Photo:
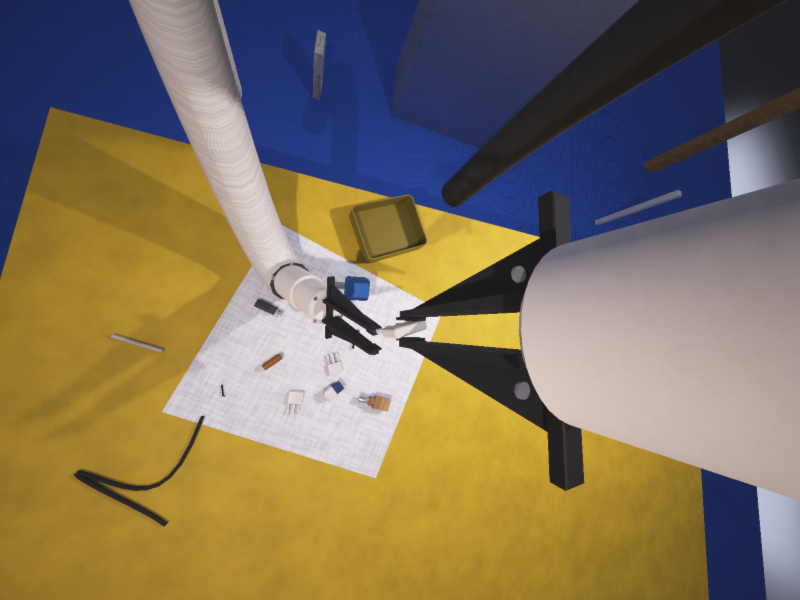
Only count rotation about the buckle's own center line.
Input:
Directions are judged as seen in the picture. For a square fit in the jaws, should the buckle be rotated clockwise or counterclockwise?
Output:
Clockwise
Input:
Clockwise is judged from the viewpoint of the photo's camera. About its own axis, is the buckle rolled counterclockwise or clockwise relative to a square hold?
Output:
Counterclockwise
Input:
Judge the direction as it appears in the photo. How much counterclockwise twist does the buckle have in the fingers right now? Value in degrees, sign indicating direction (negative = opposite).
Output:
17
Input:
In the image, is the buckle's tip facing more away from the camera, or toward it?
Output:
Away
